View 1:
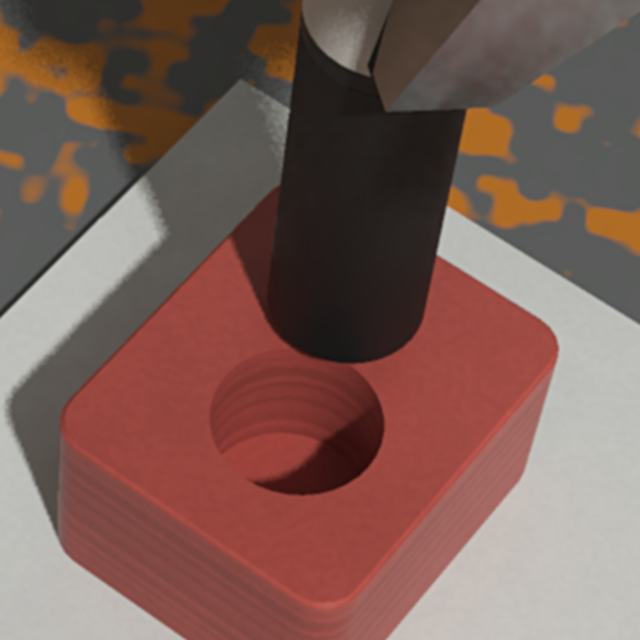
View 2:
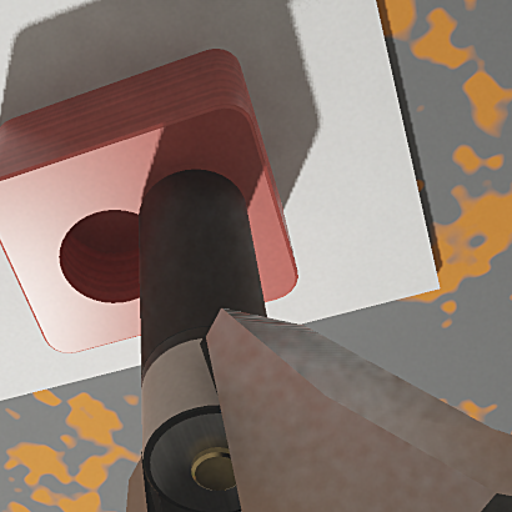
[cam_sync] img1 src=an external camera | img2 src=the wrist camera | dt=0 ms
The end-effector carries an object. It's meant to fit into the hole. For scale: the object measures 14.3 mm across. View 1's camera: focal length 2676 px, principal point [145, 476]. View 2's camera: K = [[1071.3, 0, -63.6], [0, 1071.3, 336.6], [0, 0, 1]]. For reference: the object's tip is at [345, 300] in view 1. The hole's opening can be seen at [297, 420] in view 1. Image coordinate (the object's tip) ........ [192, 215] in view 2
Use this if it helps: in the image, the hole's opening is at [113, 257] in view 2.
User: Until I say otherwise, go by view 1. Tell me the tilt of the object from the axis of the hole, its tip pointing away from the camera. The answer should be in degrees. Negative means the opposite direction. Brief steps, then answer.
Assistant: If it were straight, the object would be seen about 36° from end-on
It's seen about 36° from end-on
Its tail end leans 36 - 36 = 0°
Answer: 0
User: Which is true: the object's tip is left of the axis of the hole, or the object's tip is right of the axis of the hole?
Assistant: right
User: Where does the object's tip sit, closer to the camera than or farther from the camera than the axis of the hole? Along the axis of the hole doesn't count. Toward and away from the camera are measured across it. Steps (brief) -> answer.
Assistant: View 1: tip at [345, 300], hole at [297, 420]
View 2: tip at [192, 215], hole at [113, 257]
Let g be the gap along the axis, d the offset away from view 1's camera, and s the offset to the right in view 1
s ≈ 2.6 mm
In view 1 it looks 11.3 mm out along the axis: 0.55 g + 0.84 d - 0.01 s = 11.3
In view 2 it looks -5.8 mm out along the axis: 0.52 g - 0.64 d + 0.57 s = -5.8
Solving: g = 1.4 mm, d = 12.5 mm
Answer: farther
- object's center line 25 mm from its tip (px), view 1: [375, 122]
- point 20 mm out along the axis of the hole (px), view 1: [317, 287]
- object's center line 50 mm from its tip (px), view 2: [217, 464]
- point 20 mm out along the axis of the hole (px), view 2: [112, 339]
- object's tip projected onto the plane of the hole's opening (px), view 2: [191, 210]
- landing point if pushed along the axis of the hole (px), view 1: [344, 310]
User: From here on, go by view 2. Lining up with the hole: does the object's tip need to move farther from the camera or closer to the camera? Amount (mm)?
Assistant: farther, 6.9 mm
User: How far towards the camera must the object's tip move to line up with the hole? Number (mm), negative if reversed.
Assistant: -6.9
